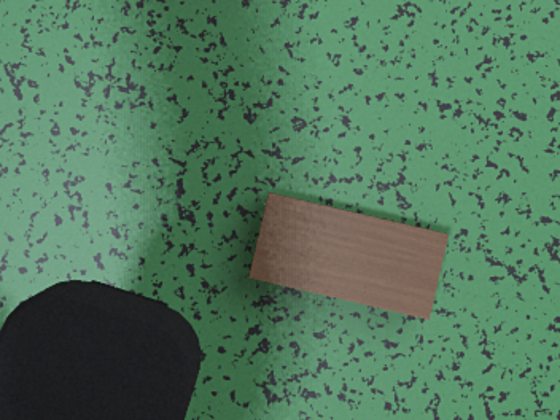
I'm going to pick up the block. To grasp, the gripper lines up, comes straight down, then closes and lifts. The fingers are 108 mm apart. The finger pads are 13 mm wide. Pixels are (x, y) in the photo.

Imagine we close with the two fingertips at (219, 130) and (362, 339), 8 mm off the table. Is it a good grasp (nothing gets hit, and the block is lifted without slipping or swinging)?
Yes
